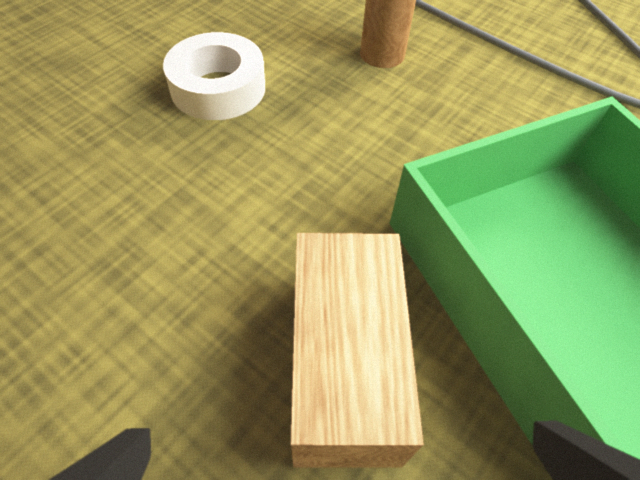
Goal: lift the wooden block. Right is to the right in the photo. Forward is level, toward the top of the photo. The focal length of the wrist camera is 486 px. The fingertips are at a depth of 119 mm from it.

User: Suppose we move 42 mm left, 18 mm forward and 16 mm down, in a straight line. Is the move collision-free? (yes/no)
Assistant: yes

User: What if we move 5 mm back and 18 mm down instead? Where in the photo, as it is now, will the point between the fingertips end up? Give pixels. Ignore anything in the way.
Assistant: (340, 473)

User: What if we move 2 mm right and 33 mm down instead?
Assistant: (344, 463)
